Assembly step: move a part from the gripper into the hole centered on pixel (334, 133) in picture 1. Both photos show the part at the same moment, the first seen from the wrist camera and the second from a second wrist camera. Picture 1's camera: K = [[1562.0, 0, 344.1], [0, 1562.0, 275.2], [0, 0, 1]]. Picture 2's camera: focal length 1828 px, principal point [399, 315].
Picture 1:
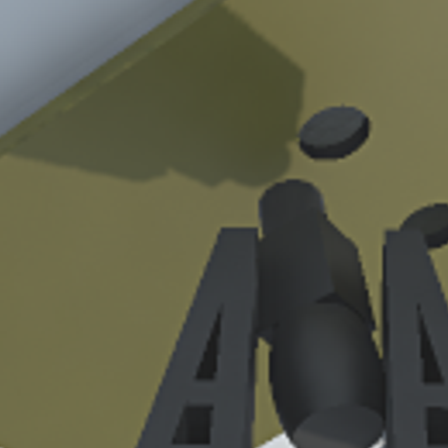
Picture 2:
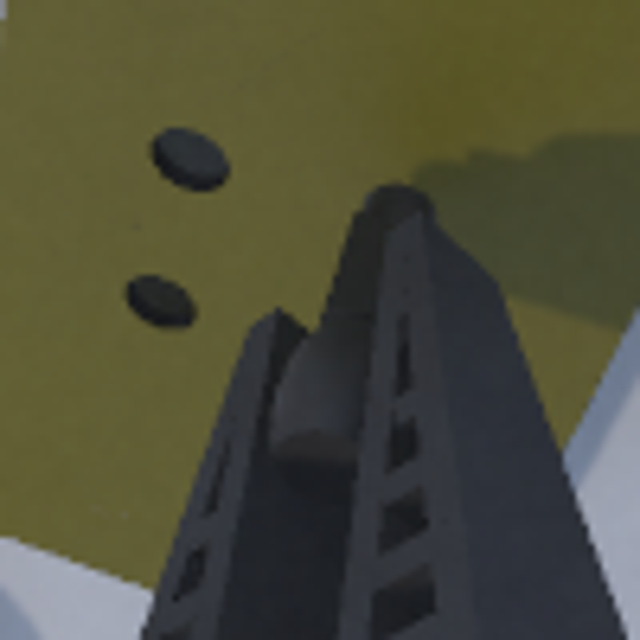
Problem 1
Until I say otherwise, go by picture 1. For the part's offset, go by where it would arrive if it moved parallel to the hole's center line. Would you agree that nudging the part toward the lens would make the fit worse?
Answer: No
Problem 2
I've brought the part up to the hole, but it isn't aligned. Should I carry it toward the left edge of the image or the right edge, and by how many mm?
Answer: The right edge, 7.4 mm
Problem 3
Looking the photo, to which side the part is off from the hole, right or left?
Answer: Left
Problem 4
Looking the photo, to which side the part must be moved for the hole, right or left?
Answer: Right
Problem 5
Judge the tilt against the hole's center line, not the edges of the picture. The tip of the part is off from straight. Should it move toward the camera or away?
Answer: toward
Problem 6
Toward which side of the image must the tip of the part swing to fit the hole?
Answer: Left
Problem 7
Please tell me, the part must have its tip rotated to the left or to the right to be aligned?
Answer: To the left.
